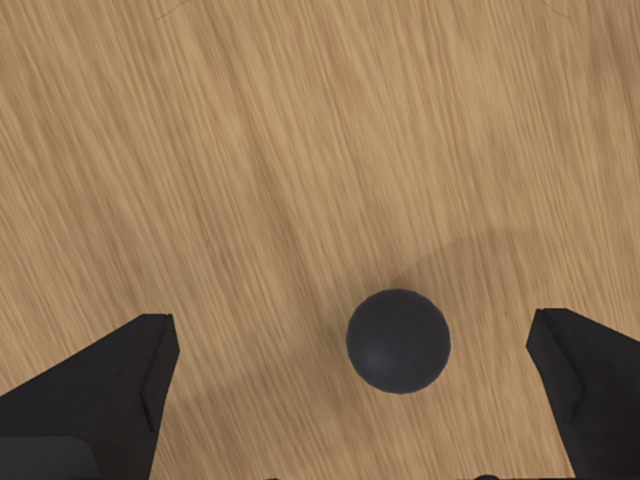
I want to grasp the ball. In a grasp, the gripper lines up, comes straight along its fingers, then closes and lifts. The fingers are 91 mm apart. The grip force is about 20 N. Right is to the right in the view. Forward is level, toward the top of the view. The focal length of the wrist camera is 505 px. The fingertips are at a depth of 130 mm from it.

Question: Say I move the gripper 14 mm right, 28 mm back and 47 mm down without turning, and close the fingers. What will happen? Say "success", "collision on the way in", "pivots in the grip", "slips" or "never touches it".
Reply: never touches it

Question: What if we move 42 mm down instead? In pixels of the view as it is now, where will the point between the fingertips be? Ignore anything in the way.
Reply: (344, 282)

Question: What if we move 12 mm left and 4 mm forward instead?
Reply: (308, 316)

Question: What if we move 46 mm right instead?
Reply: (532, 329)

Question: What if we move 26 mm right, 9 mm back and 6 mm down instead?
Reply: (446, 350)

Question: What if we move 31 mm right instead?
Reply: (472, 329)

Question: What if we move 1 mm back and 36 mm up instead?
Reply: (369, 409)

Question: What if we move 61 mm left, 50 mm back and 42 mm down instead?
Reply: (171, 417)
